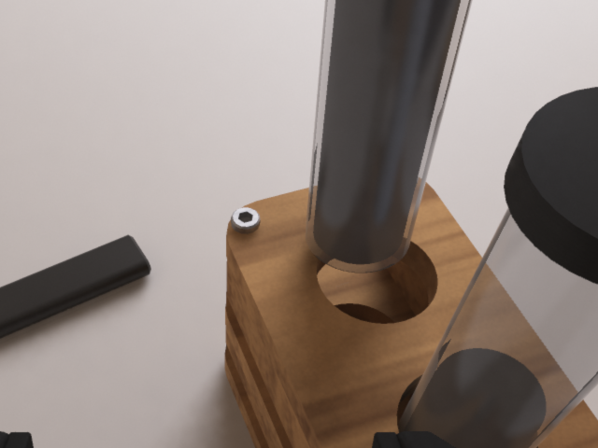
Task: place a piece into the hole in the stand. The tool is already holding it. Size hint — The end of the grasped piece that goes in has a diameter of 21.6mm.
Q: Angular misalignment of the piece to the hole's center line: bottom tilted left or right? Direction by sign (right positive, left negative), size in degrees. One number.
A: 4
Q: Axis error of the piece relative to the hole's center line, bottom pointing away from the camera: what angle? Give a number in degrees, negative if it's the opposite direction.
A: -4
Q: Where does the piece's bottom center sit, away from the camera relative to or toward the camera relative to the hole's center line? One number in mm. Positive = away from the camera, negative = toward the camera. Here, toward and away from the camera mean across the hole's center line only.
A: 5.5
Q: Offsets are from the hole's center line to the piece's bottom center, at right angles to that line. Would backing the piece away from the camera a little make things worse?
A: Yes
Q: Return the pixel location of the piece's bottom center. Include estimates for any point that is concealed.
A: (356, 238)
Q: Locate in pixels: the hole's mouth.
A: (376, 274)
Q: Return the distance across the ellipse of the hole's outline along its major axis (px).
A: 122
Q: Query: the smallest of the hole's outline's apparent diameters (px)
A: 92
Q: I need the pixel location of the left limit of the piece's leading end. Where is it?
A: (311, 230)
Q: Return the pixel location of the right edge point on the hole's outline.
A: (437, 289)
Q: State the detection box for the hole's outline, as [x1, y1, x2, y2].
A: [316, 229, 437, 323]
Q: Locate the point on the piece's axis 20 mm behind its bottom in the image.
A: (369, 161)
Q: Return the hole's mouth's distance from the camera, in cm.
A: 14.8 cm
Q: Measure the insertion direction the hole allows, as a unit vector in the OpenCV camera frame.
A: [0.02, 0.53, 0.85]
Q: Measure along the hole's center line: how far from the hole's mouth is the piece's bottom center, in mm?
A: 3.1 mm
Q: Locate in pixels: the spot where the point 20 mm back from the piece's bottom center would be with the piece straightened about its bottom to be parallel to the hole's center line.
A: (374, 166)
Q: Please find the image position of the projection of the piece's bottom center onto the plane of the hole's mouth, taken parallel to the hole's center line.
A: (354, 248)
